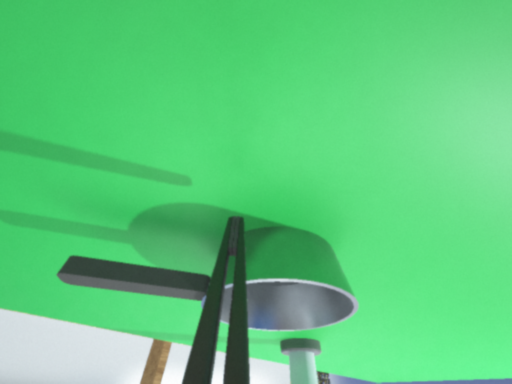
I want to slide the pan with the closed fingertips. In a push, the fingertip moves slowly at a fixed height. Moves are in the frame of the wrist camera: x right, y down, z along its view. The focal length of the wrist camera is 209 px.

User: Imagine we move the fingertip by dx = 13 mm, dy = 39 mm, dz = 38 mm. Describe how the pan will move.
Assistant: It slides along with almost no turn.

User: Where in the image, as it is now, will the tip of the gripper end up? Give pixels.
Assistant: [257, 262]

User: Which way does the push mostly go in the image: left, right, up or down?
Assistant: down

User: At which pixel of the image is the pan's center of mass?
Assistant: [268, 276]

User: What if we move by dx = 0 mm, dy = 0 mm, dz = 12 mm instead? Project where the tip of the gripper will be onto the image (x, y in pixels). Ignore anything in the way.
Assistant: [238, 217]

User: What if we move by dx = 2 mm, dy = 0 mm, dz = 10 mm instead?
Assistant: [241, 218]

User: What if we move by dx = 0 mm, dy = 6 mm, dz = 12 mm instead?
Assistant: [238, 226]

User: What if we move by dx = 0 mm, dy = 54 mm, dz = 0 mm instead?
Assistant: [236, 306]
